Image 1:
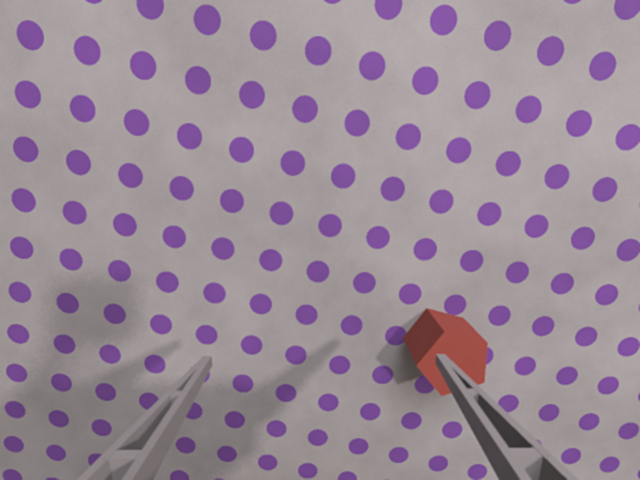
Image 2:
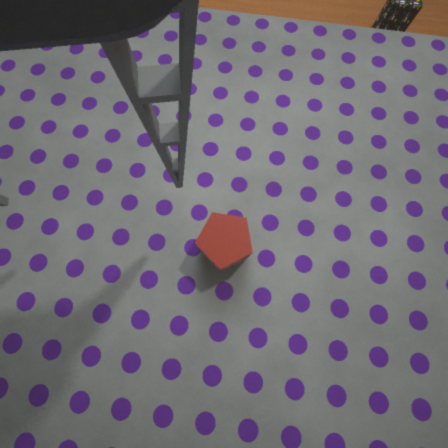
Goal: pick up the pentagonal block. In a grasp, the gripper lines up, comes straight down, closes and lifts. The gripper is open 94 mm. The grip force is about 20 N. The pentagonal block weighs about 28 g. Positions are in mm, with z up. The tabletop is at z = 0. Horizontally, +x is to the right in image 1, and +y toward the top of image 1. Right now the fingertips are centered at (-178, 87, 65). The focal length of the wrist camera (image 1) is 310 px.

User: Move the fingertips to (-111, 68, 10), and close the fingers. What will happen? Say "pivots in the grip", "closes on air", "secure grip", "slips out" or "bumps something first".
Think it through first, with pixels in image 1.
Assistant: Open fingertips: (355, 334) and (510, 333)
Their height above the table: 10 mm
Way in: clear.
The fingers overlap it by 20 mm from their tips.
Width at the pads: 34 mm
Once gripped, the pads press on it about 20° from head-on.
Weight: about 28 g
Center of mass: (444, 349), 7 mm horizontally from the middle of where it's gripped
The pads can hold that.
Answer: secure grip

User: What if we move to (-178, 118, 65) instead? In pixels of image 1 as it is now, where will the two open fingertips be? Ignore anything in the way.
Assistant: (206, 291) and (442, 289)

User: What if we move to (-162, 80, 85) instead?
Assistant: (238, 410) and (496, 409)

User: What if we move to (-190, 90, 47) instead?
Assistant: (198, 332) and (395, 330)
